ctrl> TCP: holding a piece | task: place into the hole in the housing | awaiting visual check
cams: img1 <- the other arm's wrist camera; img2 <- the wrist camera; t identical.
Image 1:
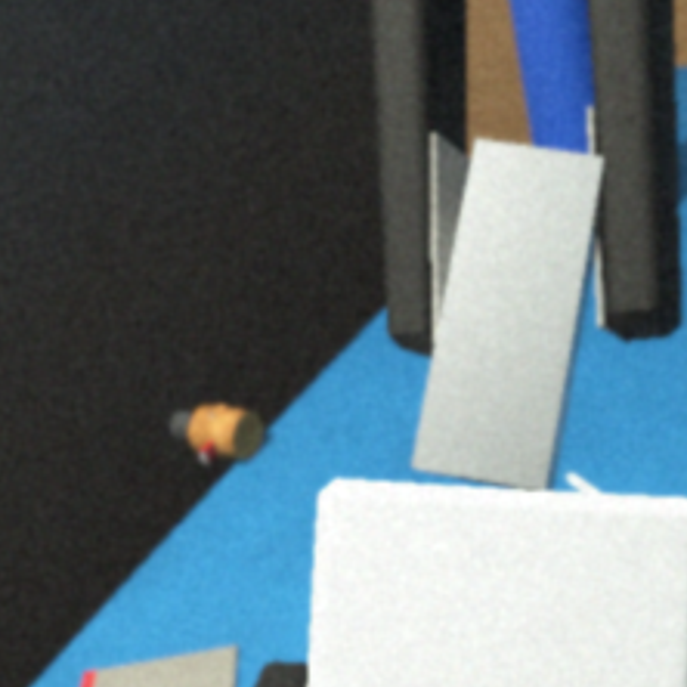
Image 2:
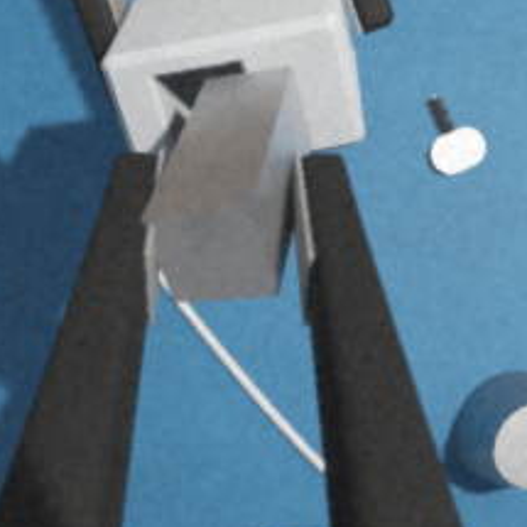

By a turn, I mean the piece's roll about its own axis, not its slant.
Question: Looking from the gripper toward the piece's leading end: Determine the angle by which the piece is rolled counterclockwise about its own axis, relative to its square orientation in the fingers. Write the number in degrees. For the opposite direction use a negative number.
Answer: +16
